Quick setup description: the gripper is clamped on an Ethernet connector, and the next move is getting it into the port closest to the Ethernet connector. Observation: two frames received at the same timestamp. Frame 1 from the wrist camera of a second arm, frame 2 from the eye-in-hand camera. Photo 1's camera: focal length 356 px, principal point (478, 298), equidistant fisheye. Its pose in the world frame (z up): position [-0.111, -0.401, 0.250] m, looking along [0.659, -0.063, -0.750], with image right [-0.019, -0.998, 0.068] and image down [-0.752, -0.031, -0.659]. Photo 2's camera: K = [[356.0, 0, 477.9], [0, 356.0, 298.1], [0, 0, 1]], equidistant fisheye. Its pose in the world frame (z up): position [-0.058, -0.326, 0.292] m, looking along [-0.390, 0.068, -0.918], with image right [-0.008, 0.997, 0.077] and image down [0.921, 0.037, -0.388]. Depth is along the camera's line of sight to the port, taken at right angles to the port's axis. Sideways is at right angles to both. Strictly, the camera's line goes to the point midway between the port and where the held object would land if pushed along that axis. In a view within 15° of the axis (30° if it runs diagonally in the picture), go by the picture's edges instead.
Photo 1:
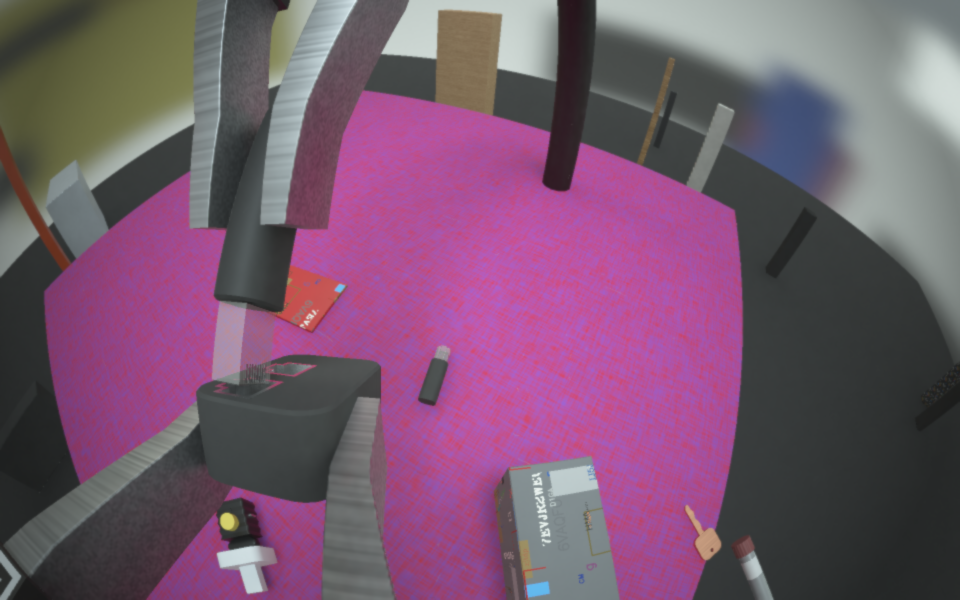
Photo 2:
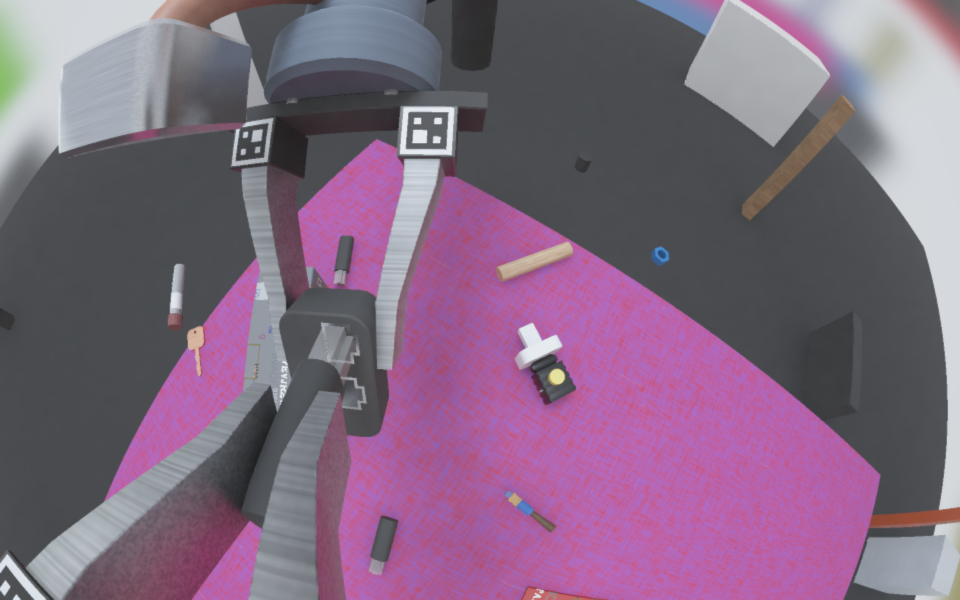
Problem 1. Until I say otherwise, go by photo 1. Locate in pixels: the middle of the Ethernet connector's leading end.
(241, 382)
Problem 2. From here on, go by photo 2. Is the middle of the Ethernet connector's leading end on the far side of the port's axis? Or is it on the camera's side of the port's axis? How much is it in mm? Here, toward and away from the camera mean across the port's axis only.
Camera's side, 2.0 mm
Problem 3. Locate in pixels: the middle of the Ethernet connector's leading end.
(337, 340)
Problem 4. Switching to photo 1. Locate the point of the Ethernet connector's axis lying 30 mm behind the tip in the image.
(262, 233)
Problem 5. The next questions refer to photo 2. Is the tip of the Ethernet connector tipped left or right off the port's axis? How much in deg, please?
Left, 5.0°
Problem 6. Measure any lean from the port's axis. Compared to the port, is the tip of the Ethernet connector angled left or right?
Left.
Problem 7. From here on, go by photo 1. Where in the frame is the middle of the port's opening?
(249, 387)
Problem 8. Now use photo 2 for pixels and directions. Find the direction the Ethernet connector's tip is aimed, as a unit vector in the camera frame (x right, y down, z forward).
[0.00, -0.59, 0.80]
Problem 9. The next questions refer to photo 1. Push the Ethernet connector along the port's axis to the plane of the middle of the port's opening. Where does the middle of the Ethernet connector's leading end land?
(242, 388)
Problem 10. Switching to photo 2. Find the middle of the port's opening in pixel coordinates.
(337, 343)
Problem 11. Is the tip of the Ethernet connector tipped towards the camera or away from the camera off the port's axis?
Towards
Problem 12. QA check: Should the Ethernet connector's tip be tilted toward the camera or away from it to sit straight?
The tip should be tilted 9.8° away from the camera.
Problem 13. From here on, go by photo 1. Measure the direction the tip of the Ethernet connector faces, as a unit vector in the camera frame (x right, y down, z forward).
[-0.05, 0.98, -0.19]
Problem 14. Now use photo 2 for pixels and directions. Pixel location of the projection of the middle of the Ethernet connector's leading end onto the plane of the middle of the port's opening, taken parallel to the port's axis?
(338, 338)
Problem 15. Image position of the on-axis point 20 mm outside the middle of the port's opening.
(315, 385)
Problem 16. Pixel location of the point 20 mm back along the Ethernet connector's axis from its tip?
(316, 393)
